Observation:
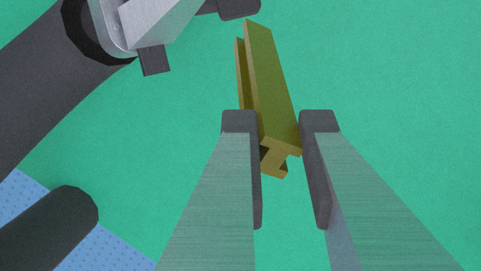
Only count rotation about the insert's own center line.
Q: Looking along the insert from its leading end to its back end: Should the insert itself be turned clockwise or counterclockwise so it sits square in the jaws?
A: Clockwise

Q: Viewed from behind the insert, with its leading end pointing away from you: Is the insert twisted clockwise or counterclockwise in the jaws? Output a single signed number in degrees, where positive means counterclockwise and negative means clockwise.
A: -26

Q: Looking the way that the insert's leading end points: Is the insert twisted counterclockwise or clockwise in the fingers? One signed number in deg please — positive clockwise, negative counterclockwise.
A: 26
